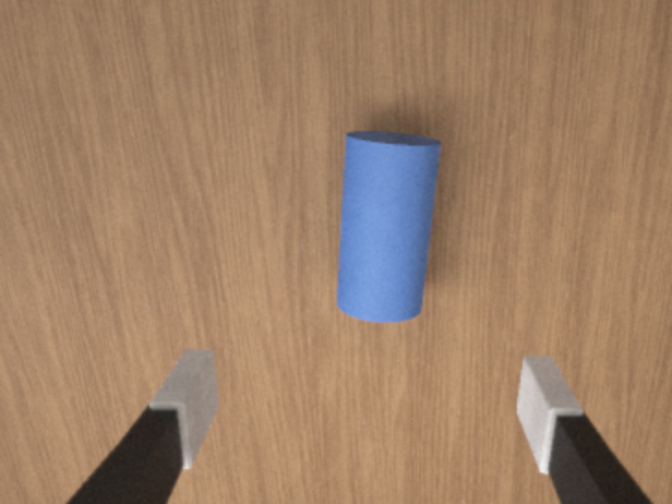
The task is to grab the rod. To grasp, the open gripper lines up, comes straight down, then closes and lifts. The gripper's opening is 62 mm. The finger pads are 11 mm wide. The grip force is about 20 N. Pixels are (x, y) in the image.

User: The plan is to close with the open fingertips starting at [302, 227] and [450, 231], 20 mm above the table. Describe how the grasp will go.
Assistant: It's held firmly, and lifts cleanly.
